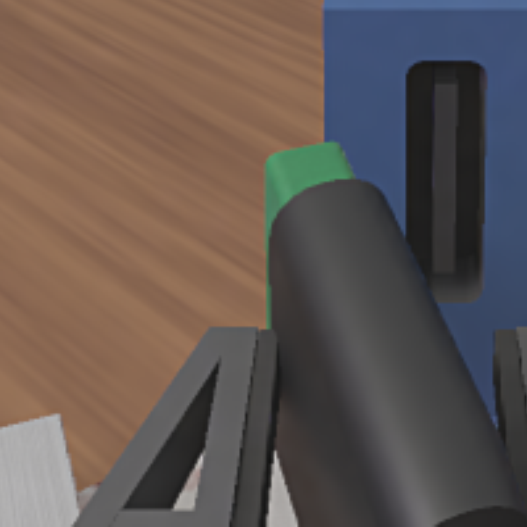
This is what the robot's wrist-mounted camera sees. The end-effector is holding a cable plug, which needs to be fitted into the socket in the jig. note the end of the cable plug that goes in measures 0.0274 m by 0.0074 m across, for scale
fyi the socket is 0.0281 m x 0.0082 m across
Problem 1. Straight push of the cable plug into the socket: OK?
Not yet. Tilt the cable plug's rear end 19° left and 9° towards the camera, pivoting on its leading end. Shift the cable plug 14 mm right and 1 mm towards the camera. Then guide it straight in.

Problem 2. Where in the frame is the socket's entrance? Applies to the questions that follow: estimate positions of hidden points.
(445, 185)

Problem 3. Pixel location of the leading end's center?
(302, 259)

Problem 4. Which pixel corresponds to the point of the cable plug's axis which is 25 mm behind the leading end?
(386, 477)

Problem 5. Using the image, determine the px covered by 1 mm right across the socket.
9.7

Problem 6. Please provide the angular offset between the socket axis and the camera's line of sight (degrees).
32°

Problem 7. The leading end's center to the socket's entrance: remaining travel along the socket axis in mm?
11 mm

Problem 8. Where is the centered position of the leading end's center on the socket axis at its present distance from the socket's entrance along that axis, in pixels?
(449, 248)

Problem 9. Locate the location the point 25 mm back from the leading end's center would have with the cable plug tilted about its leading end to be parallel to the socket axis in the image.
(284, 451)

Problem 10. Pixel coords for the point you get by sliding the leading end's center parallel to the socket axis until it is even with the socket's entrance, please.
(308, 195)
